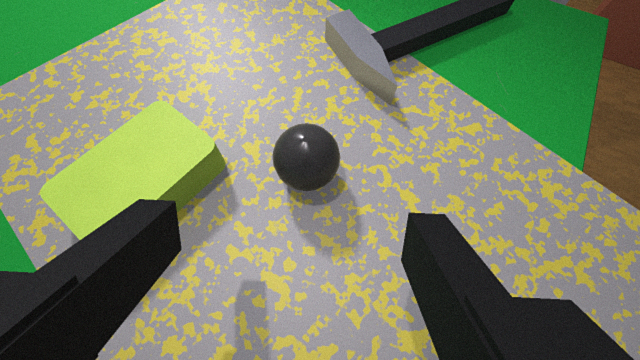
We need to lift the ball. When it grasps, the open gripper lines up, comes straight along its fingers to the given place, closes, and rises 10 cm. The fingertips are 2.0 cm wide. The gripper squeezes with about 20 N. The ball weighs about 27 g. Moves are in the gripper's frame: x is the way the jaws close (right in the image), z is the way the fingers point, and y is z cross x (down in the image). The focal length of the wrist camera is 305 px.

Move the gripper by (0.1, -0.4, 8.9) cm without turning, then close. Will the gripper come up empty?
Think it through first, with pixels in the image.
Open fingertips: (242, 152) and (372, 158)
Their height above the table: 2.6 cm
Way in: clear.
The fingers overlap it by 1.9 cm from their tips.
Width at the pads: 4.2 cm
Once gripped, the pads press on it about 10° from head-on.
Weight: about 27 g
Center of mass: (306, 157)
The pads can hold that.
Answer: No

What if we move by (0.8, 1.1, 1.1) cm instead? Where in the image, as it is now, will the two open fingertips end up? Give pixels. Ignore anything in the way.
(215, 235) and (413, 245)

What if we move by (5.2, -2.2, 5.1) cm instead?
(323, 141) and (488, 150)

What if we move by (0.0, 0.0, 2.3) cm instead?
(203, 199) and (391, 209)

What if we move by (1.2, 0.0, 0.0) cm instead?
(212, 226) and (436, 237)
